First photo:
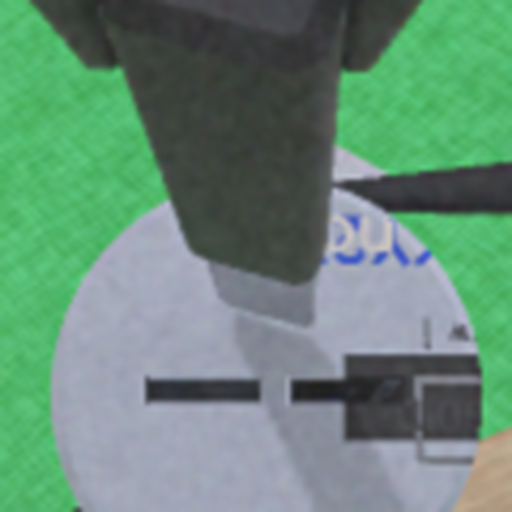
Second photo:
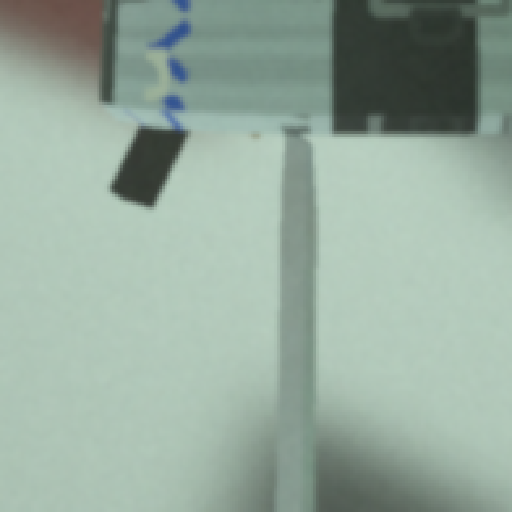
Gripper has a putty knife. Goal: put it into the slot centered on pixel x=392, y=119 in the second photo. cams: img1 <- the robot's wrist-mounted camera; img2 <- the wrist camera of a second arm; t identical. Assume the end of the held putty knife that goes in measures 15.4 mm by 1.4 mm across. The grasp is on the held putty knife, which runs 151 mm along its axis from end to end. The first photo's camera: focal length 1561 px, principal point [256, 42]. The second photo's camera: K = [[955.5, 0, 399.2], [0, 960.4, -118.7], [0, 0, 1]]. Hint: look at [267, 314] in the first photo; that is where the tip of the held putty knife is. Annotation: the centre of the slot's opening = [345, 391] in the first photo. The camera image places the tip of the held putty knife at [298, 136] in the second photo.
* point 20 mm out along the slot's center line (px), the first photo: [353, 377]
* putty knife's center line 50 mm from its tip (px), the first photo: [259, 256]
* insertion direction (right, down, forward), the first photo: [0.00, 0.32, 0.95]
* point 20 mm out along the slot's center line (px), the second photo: [392, 306]
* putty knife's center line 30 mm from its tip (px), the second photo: [295, 391]
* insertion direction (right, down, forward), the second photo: [0.00, -0.99, 0.17]
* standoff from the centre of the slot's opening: 3.1 mm
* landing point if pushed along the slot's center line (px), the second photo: [299, 111]
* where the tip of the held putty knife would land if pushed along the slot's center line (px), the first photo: [267, 317]
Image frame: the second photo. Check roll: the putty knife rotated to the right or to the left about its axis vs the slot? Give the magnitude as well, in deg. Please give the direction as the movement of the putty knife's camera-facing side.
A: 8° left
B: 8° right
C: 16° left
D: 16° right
D
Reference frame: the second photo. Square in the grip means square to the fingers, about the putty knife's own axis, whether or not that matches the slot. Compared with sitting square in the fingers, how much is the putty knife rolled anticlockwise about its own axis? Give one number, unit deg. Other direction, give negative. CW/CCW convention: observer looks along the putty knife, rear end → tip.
-16
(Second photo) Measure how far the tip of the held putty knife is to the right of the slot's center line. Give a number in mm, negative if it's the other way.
-11.2
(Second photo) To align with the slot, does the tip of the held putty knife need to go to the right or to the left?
right
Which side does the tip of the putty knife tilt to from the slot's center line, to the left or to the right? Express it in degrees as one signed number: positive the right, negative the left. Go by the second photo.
0
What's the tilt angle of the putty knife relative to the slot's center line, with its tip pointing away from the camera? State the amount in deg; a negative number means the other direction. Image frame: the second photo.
-2
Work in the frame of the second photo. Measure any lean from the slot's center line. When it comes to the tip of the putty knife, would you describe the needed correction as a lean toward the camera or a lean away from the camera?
Away
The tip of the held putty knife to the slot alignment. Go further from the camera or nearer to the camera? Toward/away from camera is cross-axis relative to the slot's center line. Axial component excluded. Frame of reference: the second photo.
nearer
